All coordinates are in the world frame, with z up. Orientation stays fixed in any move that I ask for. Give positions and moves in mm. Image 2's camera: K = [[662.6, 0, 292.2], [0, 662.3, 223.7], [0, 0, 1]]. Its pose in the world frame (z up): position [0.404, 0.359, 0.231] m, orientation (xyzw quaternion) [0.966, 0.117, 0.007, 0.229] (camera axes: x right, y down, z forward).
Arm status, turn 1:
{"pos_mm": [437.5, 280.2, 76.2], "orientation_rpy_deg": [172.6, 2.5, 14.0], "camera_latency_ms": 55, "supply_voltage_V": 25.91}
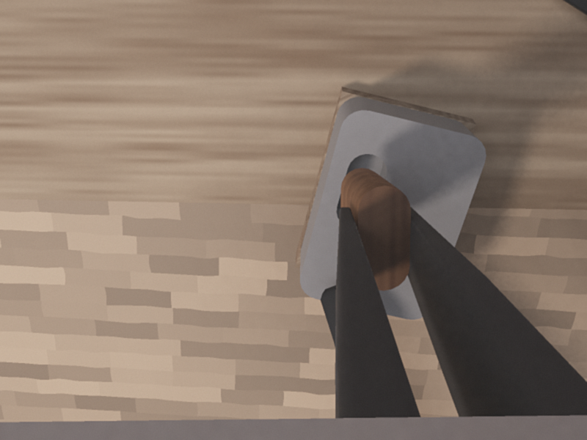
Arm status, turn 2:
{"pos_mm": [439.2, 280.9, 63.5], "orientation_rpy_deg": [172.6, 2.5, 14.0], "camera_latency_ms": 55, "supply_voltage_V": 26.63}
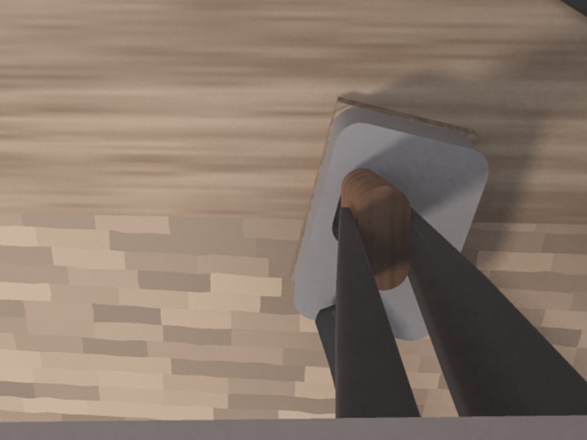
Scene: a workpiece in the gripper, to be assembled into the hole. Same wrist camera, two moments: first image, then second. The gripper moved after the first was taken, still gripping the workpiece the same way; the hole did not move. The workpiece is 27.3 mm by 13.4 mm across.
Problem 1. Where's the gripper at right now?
[439.2, 280.9, 63.5]
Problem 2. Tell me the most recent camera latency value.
55 ms
